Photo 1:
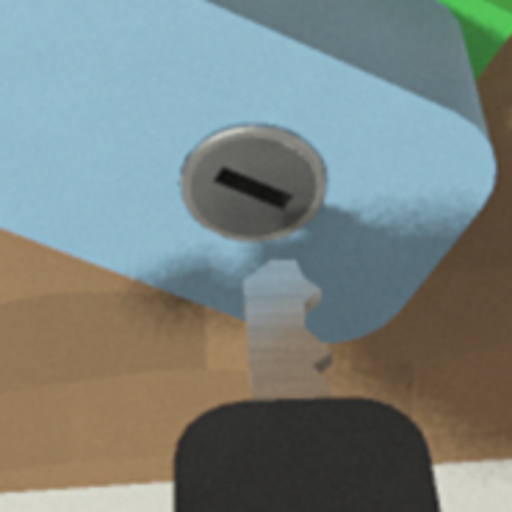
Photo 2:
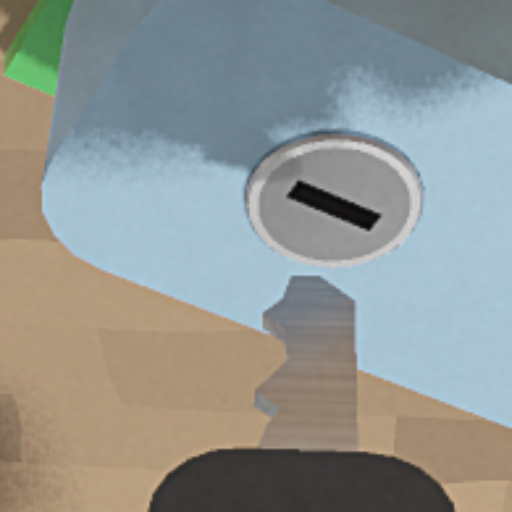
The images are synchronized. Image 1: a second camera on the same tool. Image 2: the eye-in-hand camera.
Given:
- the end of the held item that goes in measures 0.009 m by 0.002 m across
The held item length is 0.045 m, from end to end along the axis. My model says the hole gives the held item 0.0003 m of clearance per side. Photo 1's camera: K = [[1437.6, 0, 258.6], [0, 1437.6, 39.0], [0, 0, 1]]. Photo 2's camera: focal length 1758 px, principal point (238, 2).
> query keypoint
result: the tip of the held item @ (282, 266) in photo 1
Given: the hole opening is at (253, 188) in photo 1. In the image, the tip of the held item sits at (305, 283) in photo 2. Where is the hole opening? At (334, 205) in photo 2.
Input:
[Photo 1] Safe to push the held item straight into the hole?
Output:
Not yet. Twist the held item 28° clockwise, as seen from its tail end. Shift the held item 3.1 mm left and 1.6 mm to the near side. Then slide it straight in.
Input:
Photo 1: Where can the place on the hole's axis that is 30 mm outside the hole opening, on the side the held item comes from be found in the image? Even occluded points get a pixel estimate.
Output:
(258, 375)
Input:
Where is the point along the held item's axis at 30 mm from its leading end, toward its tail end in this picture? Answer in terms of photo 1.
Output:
(303, 484)
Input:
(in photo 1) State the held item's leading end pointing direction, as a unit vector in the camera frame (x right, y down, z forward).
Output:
[-0.05, -0.56, 0.83]
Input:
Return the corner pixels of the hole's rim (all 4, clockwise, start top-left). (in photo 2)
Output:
(298, 179), (382, 214), (369, 231), (285, 196)
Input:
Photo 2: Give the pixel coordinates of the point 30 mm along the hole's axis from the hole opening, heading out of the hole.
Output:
(346, 448)
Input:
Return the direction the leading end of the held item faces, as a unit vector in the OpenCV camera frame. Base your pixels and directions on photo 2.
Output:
[0.04, -0.58, 0.82]
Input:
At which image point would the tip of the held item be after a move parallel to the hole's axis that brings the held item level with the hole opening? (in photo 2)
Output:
(302, 194)
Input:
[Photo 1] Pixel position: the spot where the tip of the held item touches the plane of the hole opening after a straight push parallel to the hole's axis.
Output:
(279, 197)
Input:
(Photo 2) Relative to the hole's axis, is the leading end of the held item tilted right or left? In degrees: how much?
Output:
right, 2°
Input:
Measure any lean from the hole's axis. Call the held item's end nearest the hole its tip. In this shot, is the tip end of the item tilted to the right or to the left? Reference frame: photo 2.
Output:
It's tilted to the right.
